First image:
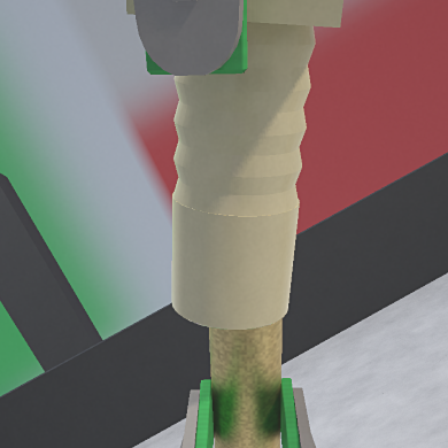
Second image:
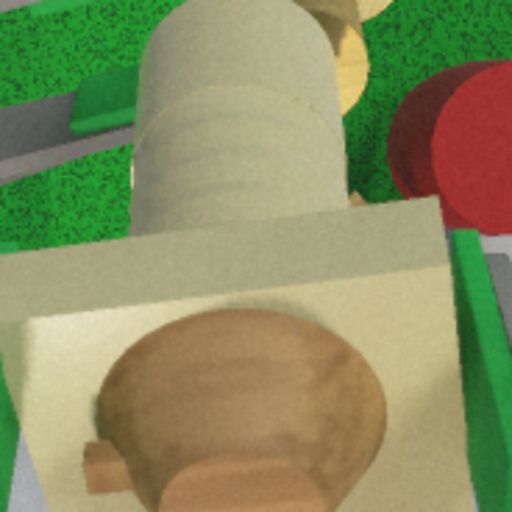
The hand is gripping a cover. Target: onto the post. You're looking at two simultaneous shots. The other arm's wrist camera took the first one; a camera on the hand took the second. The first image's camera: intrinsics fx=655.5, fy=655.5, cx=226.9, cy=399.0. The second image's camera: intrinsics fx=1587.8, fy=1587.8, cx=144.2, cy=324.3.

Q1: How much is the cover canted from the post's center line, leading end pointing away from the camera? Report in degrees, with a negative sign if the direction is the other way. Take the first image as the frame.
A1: 2
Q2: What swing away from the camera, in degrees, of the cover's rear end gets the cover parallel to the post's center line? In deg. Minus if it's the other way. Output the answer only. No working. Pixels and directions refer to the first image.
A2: 2
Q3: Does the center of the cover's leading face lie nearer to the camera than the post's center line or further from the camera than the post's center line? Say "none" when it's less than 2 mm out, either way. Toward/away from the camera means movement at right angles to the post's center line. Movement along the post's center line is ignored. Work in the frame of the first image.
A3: nearer
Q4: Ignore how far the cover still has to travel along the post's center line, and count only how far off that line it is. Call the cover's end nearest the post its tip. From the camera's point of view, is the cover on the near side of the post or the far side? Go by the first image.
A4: The near side.
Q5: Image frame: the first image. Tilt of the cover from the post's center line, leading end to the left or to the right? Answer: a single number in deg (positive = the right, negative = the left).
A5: -4
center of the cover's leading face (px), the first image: (229, 304)
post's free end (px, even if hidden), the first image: (245, 306)
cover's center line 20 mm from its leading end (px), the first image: (236, 198)
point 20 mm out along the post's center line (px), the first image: (243, 205)
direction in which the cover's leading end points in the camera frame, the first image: [-0.05, 0.84, 0.54]
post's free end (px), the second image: (301, 70)
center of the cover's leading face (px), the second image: (237, 76)
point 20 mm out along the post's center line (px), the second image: (311, 154)
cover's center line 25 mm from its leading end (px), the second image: (238, 205)
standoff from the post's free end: 3.3 mm
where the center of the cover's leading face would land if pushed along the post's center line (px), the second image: (237, 63)
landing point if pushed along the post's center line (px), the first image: (230, 320)
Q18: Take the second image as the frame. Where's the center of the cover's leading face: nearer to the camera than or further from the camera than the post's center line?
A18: nearer
